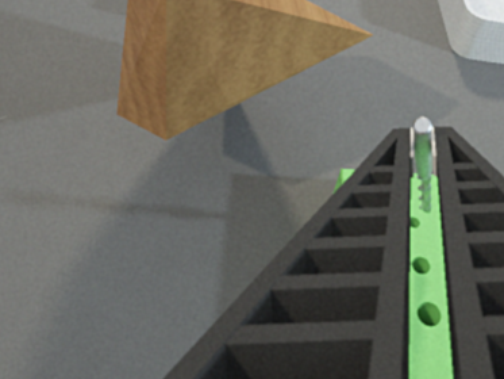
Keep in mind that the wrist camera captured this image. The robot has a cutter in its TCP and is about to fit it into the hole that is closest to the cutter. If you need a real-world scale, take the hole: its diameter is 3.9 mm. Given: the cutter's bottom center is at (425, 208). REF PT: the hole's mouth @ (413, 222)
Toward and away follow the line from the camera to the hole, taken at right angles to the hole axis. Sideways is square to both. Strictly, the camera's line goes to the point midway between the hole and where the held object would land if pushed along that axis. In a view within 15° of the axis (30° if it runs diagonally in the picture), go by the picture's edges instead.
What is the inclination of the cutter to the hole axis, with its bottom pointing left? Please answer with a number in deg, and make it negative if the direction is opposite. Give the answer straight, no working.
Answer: -7

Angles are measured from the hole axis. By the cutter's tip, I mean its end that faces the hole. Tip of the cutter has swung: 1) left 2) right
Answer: 2
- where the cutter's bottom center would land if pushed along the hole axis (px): (414, 231)
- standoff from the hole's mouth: 10.6 mm

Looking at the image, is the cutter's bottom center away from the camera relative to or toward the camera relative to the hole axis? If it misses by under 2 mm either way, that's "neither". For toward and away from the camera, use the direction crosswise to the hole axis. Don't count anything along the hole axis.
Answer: toward

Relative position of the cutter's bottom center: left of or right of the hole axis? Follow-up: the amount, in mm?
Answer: right, 1.3 mm

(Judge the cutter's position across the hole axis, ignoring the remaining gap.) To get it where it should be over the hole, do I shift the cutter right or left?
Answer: left

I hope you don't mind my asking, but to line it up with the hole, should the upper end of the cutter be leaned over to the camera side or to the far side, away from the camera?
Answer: Far side

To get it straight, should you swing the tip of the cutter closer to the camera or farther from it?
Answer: closer
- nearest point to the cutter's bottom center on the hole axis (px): (423, 200)
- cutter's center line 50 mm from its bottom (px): (422, 146)
